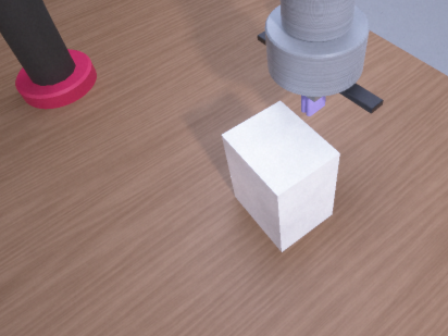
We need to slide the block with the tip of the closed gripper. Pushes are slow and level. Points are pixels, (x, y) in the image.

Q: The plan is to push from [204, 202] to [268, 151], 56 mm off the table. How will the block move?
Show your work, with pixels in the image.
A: In the image, it goes mostly right.
The center of mass is at [281, 177]. Projected to the push's height, it's at [280, 171].
The push's line passes above the center of mass.
Pushing right, above the center of mass, turns it clockwise.
Answer: It slides, and turns clockwise by about 25° (seen from above).
